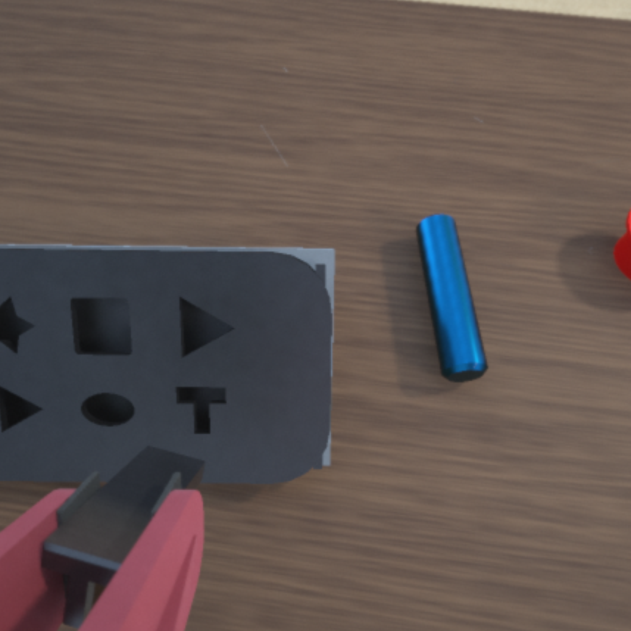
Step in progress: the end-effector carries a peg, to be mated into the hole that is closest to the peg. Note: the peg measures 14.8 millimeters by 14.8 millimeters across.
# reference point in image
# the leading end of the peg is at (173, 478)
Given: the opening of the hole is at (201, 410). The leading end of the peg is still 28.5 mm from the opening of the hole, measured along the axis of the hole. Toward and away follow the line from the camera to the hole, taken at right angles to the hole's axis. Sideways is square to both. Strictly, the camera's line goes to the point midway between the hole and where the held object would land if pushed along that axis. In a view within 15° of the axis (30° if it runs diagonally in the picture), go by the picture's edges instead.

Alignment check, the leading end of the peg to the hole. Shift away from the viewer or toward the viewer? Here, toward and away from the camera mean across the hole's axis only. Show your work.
Leading end at (173, 478), hole at (201, 410)
Gap along the axis ≈ 28.5 mm
Pushed straight in, it lands at (199, 432)
Its miss has a component of 19.8 px away from the viewer
Scale that way ≈ 3.09 px/mm
Offset = 19.8 / 3.09 = 6.4 mm
So: toward

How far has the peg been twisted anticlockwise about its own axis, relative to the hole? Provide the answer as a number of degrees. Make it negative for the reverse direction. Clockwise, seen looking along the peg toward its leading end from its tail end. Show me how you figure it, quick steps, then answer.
Across its leading end, its midline runs from (147, 471) to (198, 485)
Matched to the hole, that would run from (147, 476) to (199, 480)
So it's rolled about 12° clockwise
So: -12

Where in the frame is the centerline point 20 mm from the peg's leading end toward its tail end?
(133, 526)

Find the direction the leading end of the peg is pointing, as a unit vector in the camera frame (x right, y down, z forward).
[0.12, -0.19, 0.97]

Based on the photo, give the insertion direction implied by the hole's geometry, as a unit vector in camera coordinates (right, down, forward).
[0.00, -0.20, 0.98]

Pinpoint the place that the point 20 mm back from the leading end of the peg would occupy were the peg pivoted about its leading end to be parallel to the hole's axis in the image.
(145, 527)

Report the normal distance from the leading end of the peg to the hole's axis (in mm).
7.1
